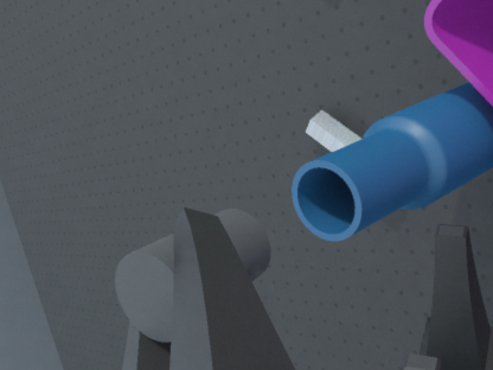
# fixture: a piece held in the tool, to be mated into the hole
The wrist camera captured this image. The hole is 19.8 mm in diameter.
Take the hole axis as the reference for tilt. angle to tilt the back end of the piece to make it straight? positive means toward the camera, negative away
-9°
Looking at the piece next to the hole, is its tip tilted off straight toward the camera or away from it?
Its tip is tilted off away from the camera.
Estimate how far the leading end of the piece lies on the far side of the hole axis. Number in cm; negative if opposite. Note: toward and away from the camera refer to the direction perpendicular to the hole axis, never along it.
-0.74
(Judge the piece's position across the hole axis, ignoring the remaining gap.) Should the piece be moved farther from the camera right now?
Yes
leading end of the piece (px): [238, 244]
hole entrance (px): [325, 201]
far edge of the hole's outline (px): [302, 212]
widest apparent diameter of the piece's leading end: 75 px
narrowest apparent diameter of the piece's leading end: 56 px
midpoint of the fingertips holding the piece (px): [173, 255]
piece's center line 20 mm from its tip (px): [186, 275]
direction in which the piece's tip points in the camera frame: [0.66, -0.32, 0.68]
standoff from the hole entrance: 4.09 cm
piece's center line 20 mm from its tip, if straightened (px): [175, 275]
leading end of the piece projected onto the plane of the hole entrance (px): [343, 192]
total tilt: 10°
